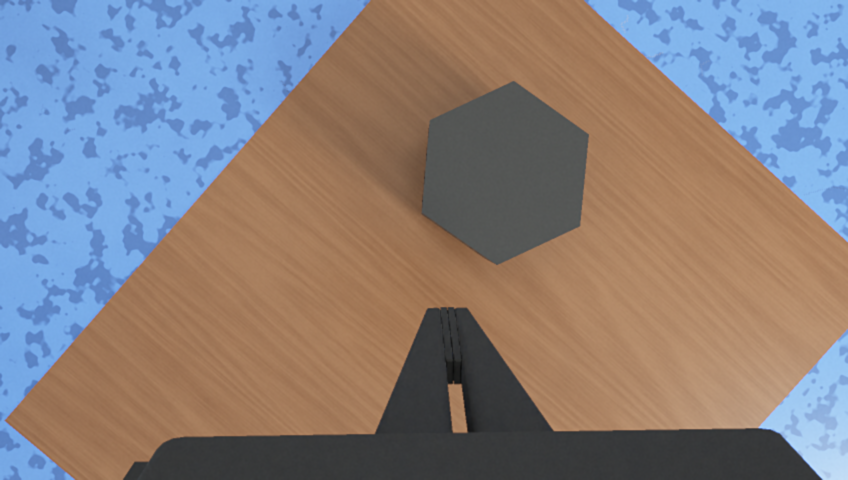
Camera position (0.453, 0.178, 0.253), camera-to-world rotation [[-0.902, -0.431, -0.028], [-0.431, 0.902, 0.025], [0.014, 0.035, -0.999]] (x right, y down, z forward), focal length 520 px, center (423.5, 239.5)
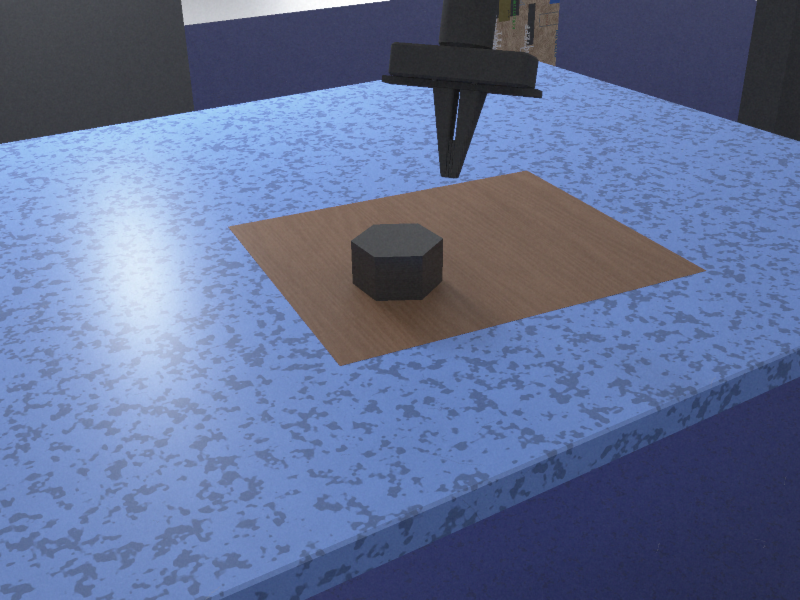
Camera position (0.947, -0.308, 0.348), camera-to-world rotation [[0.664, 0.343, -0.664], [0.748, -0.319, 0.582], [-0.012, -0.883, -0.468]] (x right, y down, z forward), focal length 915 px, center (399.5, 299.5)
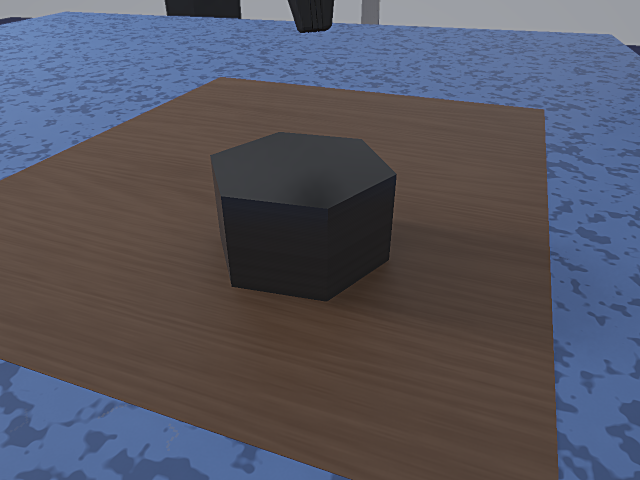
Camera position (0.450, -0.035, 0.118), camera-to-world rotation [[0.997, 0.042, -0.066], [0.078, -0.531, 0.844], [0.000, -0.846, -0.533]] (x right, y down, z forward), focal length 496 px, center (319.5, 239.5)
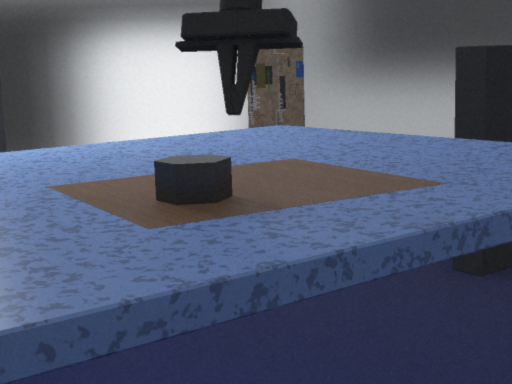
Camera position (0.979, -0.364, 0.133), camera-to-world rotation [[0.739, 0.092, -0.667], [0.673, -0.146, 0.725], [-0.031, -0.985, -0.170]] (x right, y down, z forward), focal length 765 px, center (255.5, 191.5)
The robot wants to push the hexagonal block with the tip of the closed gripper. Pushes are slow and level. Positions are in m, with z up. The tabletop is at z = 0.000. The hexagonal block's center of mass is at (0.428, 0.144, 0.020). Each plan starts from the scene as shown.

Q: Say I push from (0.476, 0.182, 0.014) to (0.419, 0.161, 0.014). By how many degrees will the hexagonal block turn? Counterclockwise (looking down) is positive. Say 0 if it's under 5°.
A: 40

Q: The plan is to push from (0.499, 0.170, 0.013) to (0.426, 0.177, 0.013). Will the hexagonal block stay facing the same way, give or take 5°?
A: No

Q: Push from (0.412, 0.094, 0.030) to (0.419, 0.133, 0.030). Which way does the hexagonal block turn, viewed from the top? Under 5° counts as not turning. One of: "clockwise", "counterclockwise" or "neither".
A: clockwise

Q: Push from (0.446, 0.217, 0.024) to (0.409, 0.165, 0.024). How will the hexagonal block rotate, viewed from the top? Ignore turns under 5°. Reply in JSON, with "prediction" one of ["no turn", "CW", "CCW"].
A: {"prediction": "CCW"}

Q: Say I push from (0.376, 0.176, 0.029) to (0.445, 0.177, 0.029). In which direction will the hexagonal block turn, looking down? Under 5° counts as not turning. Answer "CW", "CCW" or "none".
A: CW

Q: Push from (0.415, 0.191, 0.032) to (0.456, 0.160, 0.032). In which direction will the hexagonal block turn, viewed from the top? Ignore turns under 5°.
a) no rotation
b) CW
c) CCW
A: b

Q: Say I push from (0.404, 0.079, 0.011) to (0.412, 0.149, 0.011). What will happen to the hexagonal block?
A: It slides, and turns clockwise by about 50° (seen from above).

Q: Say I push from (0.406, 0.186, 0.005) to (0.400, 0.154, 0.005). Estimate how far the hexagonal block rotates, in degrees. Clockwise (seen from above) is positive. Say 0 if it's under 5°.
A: -15

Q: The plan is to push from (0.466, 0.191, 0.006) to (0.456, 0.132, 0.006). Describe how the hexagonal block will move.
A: It slides, and turns clockwise by about 40° (seen from above).
